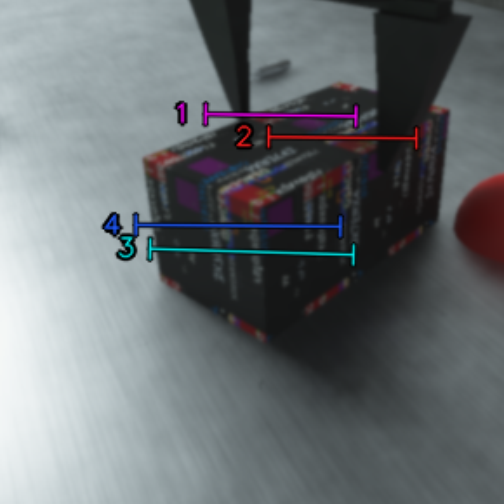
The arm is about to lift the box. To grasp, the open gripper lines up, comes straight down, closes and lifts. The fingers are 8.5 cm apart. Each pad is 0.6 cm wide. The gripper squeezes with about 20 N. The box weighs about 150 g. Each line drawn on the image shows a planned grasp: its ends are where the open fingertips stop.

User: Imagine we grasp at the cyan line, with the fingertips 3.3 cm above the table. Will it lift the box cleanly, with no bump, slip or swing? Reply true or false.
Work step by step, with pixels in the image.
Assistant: Open fingertips: (150, 248) and (353, 254)
Way in: clear.
The fingers overlap it by 3.1 cm from their tips.
They meet a corner or a slope.
That's too steep for friction to hold.
Answer: false
